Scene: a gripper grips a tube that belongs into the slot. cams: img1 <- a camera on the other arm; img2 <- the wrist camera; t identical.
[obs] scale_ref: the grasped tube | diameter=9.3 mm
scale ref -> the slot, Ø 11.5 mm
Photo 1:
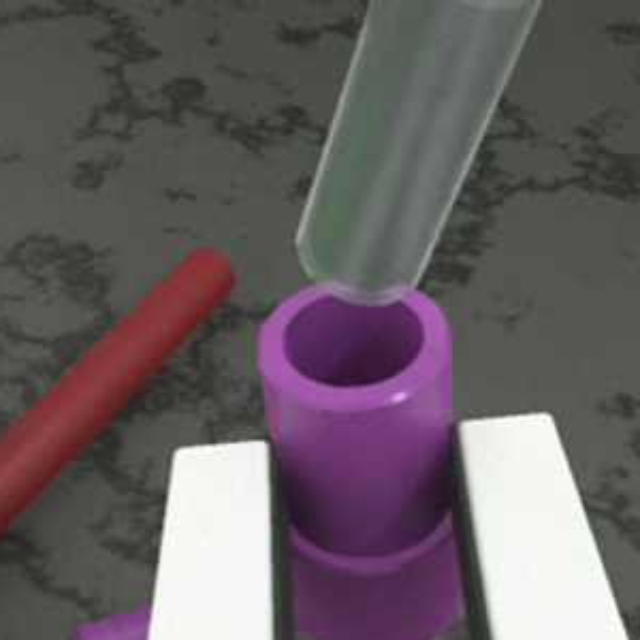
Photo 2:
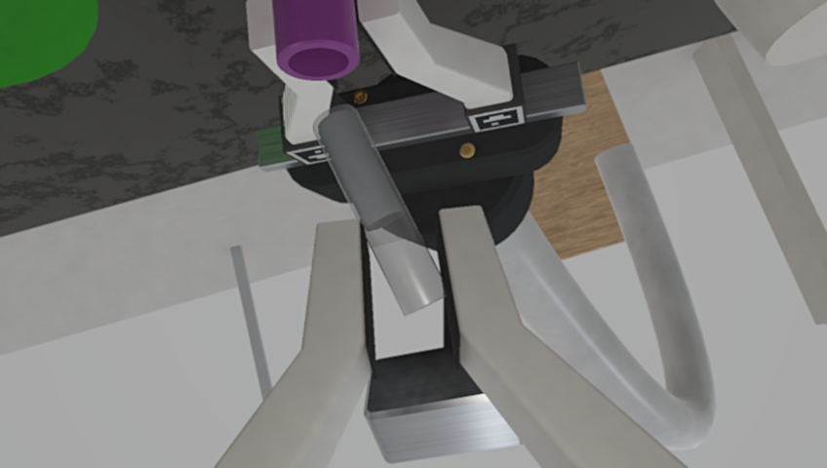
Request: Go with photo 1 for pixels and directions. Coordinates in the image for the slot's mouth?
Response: (353, 337)
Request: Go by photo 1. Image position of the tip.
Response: (356, 263)
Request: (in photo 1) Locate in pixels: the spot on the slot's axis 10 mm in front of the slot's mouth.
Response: (343, 236)
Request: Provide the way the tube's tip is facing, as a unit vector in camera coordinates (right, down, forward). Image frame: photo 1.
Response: [-0.27, 0.57, 0.77]
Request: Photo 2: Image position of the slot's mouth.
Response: (318, 63)
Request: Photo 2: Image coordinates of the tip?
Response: (333, 117)
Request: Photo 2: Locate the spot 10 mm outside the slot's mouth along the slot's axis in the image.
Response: (323, 112)
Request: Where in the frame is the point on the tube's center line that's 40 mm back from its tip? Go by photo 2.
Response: (427, 304)
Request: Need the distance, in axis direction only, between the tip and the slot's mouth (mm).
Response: 9.9 mm
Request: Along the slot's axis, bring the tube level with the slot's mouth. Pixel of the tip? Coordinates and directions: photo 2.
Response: (328, 69)
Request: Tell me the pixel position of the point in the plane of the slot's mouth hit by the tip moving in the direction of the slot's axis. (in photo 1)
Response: (364, 363)
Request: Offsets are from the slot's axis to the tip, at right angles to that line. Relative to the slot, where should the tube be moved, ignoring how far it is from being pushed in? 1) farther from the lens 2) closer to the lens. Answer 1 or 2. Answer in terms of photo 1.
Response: 1
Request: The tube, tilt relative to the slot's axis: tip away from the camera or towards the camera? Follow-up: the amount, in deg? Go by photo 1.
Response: Away, 4°
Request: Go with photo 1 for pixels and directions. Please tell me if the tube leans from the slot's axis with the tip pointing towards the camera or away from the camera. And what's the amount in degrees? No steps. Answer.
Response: Away, 4°
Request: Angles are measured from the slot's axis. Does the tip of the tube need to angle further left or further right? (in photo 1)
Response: Further right
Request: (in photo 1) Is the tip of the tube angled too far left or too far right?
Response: Too far left
